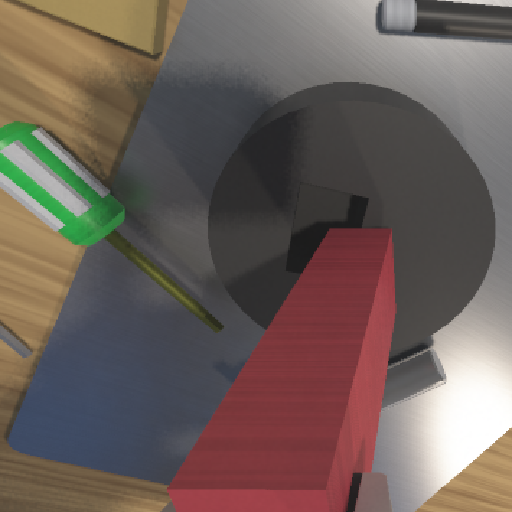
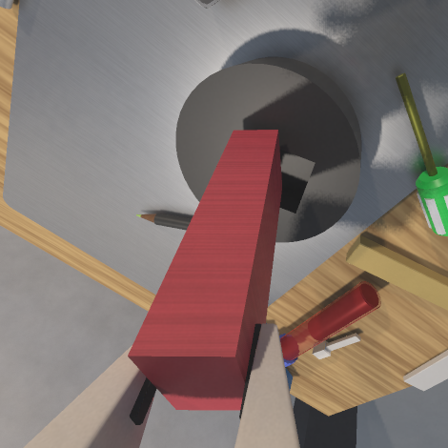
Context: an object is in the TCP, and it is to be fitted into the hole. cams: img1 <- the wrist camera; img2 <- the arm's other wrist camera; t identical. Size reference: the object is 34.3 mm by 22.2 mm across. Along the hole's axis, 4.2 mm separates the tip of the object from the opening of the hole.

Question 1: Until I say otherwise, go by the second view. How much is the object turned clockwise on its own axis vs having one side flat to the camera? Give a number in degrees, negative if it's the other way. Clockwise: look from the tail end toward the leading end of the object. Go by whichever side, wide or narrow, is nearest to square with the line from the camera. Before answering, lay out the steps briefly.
Across its leading end, its midline runs from (238, 160) to (280, 160)
Square to the camera, that would run from (238, 154) to (279, 165)
So it's rolled about 19° anticlockwise
Answer: -19
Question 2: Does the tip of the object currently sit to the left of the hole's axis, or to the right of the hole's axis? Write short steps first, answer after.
Leading end at (259, 160), hole at (285, 182)
Gap along the axis ≈ 4.2 mm
Pushed straight in, it lands at (262, 157)
Its miss has a component of 22.0 px to the left
Scale that way ≈ 1.74 px/mm
Offset = 22.0 / 1.74 = 12.6 mm
Answer: left
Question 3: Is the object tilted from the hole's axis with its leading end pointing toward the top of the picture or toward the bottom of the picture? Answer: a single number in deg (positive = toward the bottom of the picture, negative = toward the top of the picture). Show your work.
Leading end at (259, 160)
50 mm back along its center line: (243, 223)
If it were straight, that would be at (219, 210)
The difference has a component of 13.0 px toward the bottom of the picture
At about 2.12 px/mm, that's 13.0 / 2.12 = 6.1 mm
Its tail end leans asin(6.1 / 50) = 7° that way, so its leading end points toward the top of the picture
Answer: -7
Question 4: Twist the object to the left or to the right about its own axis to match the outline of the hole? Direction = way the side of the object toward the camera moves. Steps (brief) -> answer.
Across its leading end, its midline runs from (238, 160) to (280, 160)
Matched to the hole, that would run from (238, 154) to (279, 165)
So it's rolled about 18° to the left
Answer: right
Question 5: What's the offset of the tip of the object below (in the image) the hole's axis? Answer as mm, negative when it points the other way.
-14.1
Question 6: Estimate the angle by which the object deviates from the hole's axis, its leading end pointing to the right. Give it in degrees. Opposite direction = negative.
-10
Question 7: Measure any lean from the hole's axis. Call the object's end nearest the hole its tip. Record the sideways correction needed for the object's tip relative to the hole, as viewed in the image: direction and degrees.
Right, 10°
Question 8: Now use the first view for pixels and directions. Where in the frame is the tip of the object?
(364, 271)
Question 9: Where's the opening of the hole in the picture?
(325, 235)
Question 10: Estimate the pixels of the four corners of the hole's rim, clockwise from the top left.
(299, 181), (369, 198), (347, 282), (285, 270)
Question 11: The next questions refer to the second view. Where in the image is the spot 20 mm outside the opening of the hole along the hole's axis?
(276, 200)
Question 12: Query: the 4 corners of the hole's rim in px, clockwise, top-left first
(273, 146), (315, 162), (295, 213), (259, 199)
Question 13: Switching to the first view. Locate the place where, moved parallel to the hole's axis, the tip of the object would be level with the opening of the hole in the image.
(364, 266)
